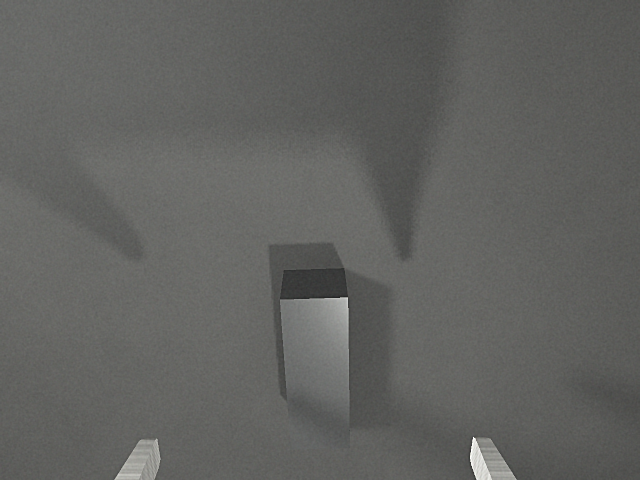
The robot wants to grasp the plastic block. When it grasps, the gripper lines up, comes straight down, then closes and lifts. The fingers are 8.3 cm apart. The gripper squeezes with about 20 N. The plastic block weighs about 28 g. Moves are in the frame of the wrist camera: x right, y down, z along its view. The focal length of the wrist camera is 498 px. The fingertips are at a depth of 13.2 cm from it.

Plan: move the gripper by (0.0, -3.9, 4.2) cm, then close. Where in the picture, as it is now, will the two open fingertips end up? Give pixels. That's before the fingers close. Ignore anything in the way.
(196, 285) and (434, 285)

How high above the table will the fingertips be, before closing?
1.0 cm

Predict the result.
It's held firmly, and lifts cleanly.

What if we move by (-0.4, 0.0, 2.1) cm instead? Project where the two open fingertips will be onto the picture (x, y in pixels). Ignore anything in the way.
(168, 419) and (438, 418)
